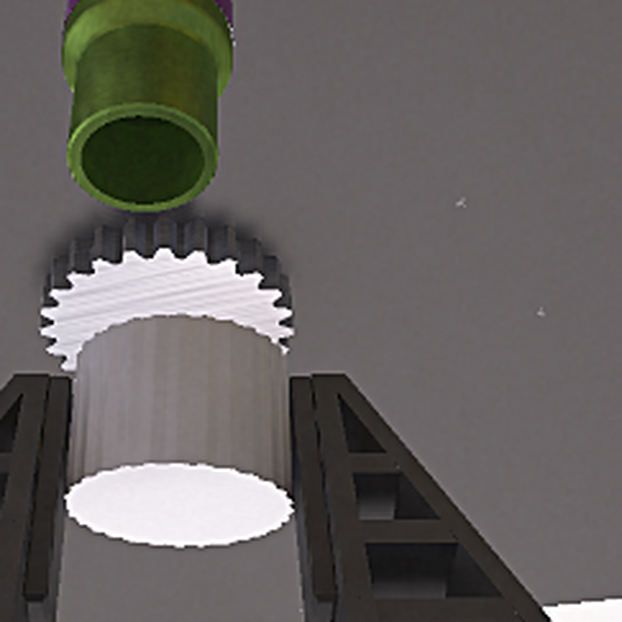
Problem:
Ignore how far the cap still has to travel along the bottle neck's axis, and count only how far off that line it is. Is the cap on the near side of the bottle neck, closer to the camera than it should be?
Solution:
No
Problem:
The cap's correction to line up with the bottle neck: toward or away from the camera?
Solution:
Toward
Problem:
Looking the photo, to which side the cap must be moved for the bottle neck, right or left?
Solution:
Left
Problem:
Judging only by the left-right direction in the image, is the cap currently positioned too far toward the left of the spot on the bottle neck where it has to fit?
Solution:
No
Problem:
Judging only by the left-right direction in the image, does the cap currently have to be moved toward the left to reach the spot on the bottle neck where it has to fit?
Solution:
Yes
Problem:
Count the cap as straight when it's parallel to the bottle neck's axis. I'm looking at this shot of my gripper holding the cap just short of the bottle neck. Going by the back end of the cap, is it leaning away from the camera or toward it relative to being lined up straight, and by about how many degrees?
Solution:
Away from the camera, 8°
